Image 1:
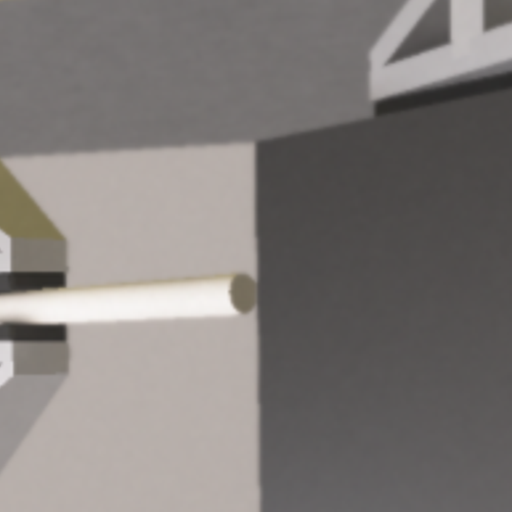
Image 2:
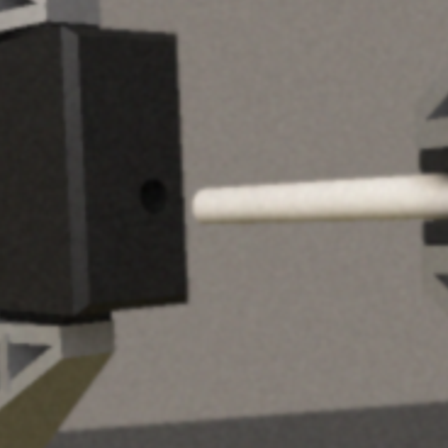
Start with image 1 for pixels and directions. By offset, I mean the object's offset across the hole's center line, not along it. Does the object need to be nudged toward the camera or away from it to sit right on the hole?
Away from it
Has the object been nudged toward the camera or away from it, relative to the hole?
Toward it
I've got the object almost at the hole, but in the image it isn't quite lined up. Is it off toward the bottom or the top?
top
